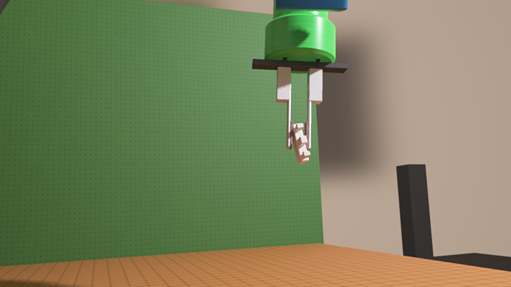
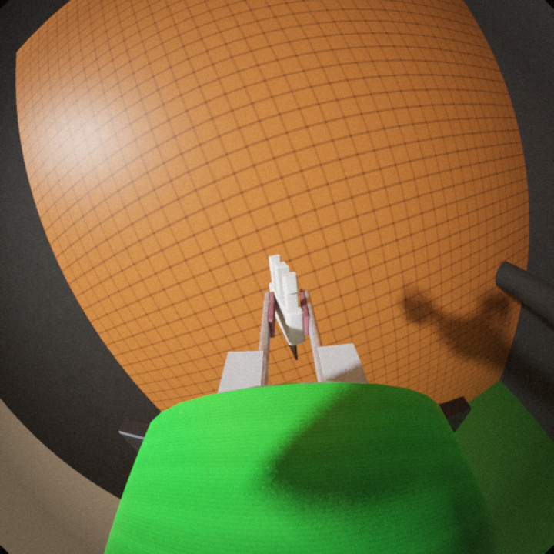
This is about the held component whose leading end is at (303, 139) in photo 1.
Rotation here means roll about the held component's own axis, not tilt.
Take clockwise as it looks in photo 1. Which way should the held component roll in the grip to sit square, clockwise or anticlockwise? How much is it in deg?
clockwise, 14°
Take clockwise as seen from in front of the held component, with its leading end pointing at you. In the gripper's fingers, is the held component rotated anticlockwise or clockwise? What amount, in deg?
anticlockwise, 14°
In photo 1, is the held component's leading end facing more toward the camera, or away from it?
toward
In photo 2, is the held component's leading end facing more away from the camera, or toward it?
toward
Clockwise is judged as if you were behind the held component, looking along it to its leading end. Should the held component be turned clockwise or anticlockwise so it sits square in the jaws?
anticlockwise
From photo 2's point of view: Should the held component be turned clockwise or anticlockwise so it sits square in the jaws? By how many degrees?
clockwise, 14°
